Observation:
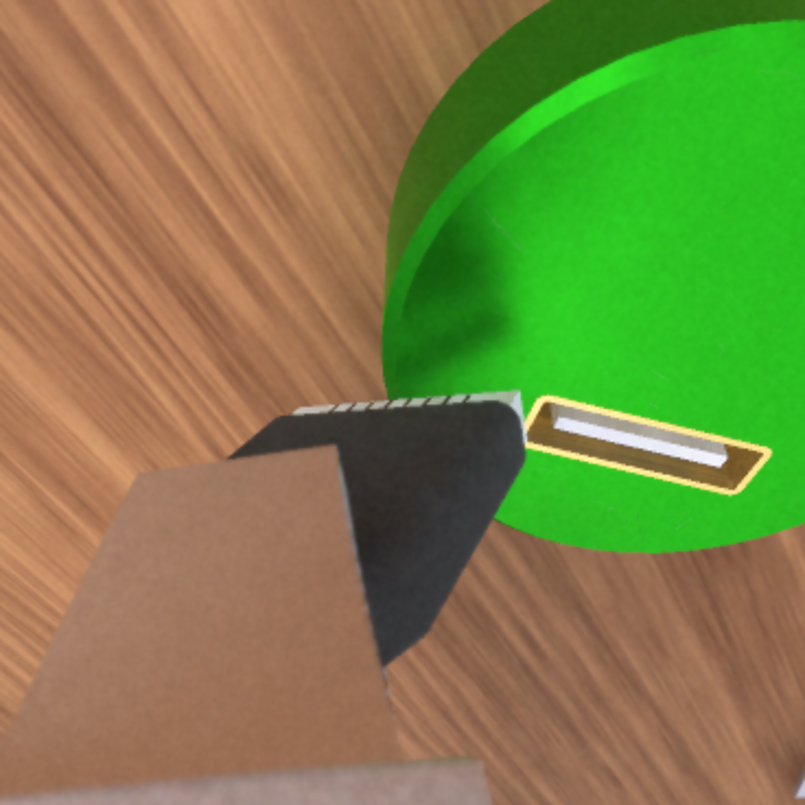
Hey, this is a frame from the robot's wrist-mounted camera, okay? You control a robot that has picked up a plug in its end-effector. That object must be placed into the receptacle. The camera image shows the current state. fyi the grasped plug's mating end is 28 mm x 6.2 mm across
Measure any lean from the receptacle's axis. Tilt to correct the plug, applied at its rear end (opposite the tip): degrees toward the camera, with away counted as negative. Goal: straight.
-20°
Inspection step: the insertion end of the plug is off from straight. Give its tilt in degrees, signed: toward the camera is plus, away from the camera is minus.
-20°
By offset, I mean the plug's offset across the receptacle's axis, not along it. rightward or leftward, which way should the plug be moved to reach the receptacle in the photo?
rightward
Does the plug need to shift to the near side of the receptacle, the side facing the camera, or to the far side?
far
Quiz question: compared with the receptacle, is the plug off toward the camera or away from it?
Toward it
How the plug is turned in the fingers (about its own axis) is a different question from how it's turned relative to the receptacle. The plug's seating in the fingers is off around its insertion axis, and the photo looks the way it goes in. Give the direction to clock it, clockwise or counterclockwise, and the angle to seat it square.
clockwise, 14°
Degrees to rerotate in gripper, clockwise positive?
+14°
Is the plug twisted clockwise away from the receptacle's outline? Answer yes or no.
No
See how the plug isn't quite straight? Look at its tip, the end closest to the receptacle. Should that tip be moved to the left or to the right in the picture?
Left
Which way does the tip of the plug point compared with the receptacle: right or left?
Right
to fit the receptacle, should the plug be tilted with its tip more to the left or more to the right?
left
